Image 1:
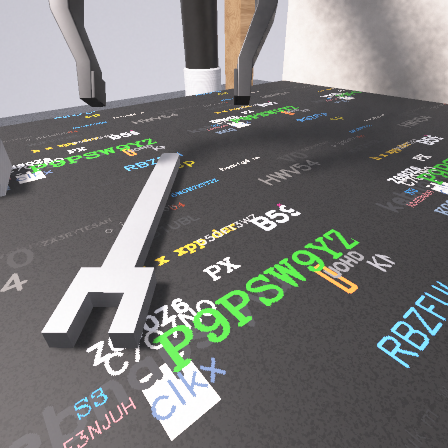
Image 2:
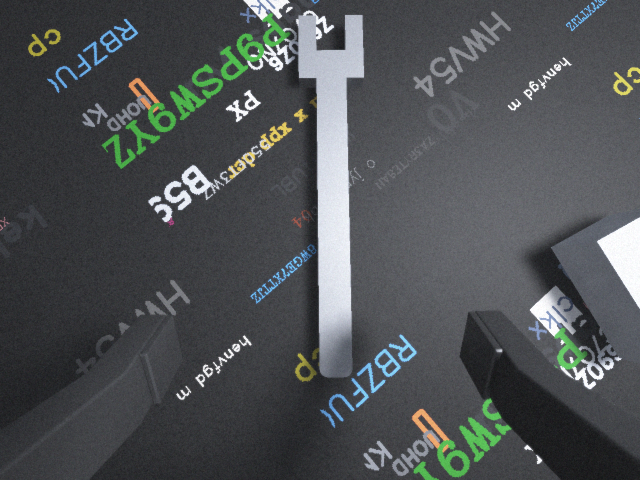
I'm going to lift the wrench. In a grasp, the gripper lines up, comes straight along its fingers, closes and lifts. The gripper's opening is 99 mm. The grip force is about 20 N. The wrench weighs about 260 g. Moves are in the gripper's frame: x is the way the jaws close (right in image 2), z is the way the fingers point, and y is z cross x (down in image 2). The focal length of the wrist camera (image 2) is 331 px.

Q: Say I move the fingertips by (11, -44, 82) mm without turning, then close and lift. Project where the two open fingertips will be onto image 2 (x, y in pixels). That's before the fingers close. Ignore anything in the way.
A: (244, 164) and (434, 162)

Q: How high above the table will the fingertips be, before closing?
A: 10 mm

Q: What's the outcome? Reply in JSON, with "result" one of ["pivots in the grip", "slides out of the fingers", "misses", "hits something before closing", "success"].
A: {"result": "success"}

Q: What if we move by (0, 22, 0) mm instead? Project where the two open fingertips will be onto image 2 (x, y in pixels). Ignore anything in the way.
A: (189, 385) and (453, 382)

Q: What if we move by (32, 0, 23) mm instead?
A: (276, 299) and (518, 297)

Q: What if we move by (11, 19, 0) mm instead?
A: (216, 378) and (483, 375)
